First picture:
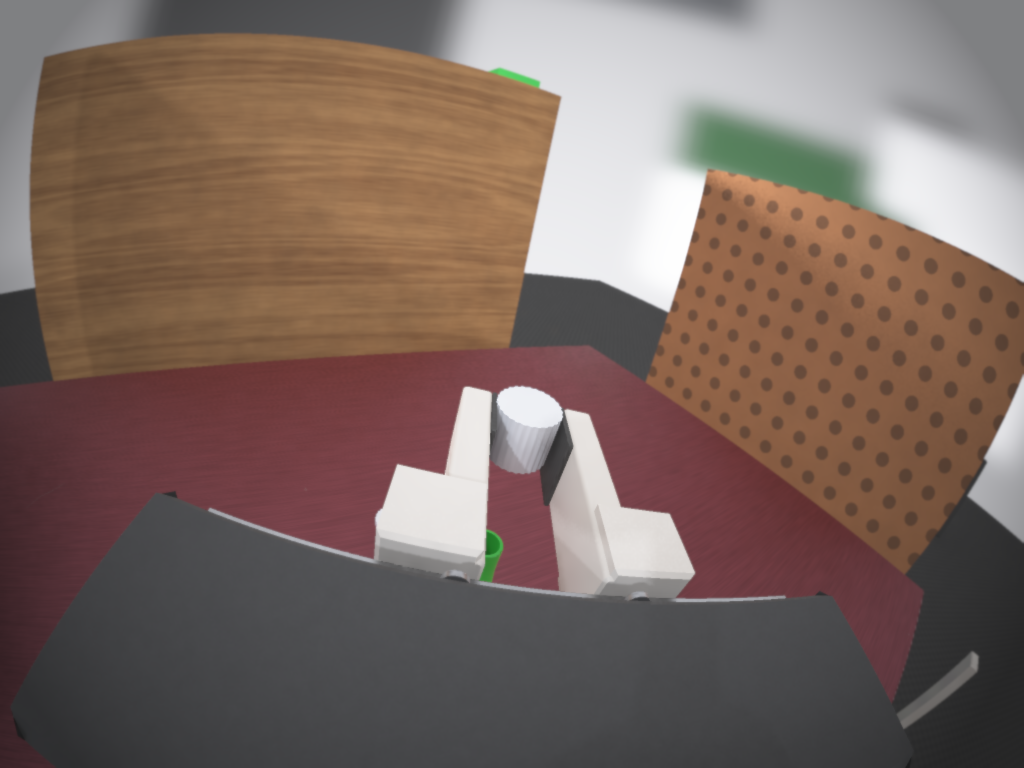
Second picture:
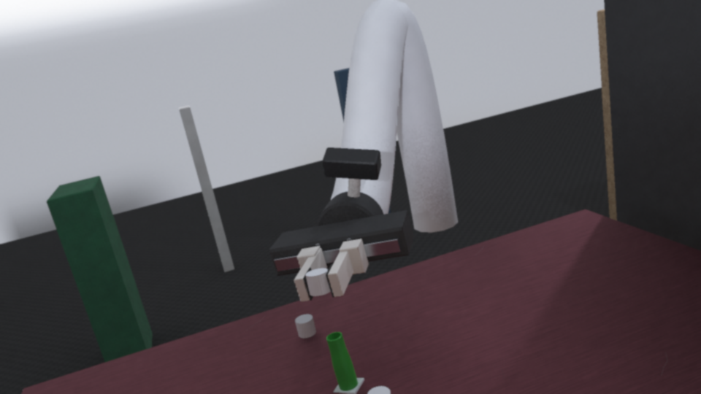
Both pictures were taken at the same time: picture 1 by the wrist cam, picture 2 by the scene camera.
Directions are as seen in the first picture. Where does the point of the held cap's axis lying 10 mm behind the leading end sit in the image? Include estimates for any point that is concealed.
[523, 428]

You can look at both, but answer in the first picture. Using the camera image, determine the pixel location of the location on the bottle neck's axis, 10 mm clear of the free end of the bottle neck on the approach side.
[490, 526]

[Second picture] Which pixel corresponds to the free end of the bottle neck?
[334, 336]

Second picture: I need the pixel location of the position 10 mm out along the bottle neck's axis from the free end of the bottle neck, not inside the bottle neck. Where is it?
[331, 326]

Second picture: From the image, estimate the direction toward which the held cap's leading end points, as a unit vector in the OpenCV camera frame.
[0.21, 0.96, 0.17]

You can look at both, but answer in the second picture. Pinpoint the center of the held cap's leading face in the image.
[321, 291]

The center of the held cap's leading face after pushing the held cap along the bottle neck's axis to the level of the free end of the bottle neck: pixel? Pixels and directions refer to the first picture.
[484, 542]

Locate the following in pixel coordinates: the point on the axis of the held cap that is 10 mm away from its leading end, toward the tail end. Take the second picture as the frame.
[318, 281]

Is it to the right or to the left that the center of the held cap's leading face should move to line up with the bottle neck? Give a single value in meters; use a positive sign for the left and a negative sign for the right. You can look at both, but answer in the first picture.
-0.0002

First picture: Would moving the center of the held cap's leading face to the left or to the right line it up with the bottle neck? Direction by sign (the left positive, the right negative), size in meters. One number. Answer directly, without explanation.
-0.0002

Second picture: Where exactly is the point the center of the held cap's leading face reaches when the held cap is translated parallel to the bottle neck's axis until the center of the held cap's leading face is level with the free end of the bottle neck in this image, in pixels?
[334, 336]

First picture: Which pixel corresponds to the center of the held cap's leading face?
[515, 451]

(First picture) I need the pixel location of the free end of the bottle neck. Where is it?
[484, 542]

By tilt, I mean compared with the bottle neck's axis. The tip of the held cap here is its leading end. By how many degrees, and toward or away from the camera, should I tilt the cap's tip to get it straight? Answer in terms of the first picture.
6 degrees, toward the camera.

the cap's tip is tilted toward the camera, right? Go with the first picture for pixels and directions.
no
